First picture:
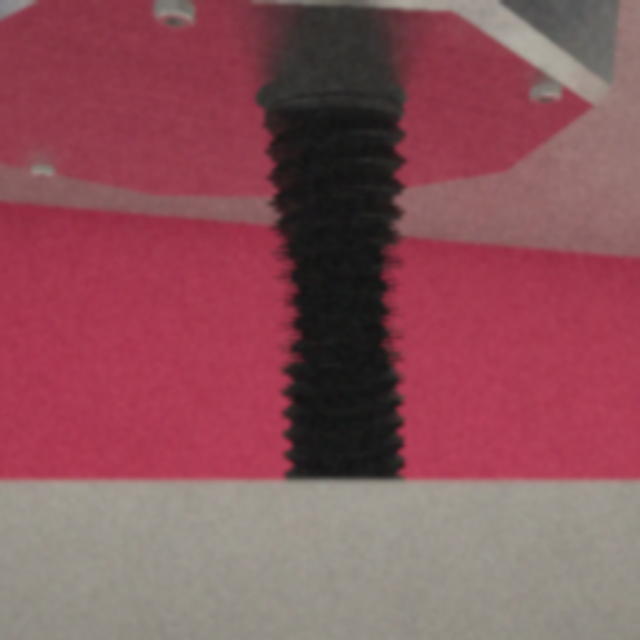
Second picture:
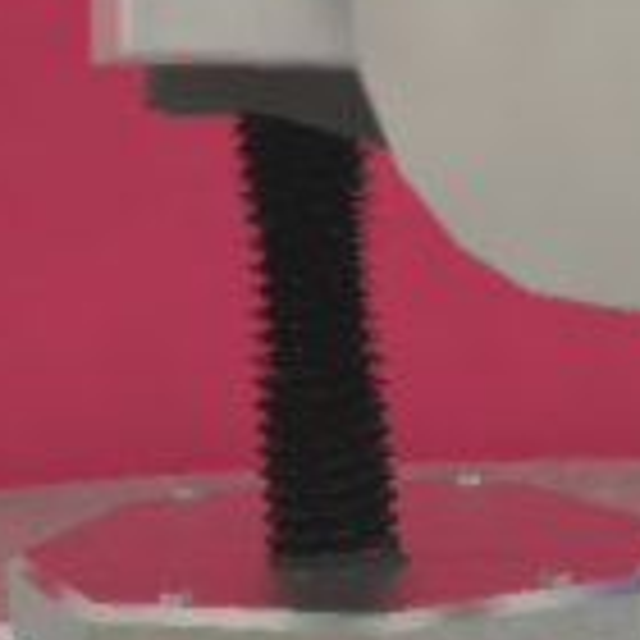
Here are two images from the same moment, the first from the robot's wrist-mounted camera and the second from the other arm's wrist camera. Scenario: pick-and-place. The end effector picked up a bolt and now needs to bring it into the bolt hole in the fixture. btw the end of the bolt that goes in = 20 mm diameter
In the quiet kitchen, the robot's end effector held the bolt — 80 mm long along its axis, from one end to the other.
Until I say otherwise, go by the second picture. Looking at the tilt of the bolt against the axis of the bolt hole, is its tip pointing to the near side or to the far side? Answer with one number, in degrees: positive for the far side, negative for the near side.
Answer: -3
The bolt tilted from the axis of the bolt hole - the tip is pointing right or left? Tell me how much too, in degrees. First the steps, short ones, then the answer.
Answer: Tip at [333, 555]
50 mm back along its center line: [306, 202]
If it were straight, that would be at [328, 200]
The difference has a component of 21.4 px left
At about 7.47 px/mm, that's 21.4 / 7.47 = 2.9 mm
Its rear end leans asin(2.9 / 50) = 3° that way, so its tip points right
Answer: Right, 3°
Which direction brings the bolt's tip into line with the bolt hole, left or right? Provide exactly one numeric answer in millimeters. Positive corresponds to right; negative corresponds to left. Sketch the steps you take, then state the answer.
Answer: Tip at [333, 555], bolt hole at [339, 561]
Gap along the axis ≈ 0.8 mm
Pushed straight in, it lands at [333, 560]
Its miss has a component of 5.7 px left
Scale that way ≈ 7.1 px/mm
Offset = 5.7 / 7.1 = 0.8 mm
Answer: 0.8
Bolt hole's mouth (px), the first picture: [331, 99]
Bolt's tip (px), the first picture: [334, 108]
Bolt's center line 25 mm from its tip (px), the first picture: [340, 305]
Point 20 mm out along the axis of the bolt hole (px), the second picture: [336, 421]
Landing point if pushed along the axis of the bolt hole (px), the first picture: [334, 101]
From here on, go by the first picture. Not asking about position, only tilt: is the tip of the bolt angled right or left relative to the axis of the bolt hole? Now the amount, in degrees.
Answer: Left, 1°
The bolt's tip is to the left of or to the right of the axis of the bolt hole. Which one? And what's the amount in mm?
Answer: Right, 0.4 mm
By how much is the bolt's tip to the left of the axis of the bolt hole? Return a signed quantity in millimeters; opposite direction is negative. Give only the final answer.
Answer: -0.4
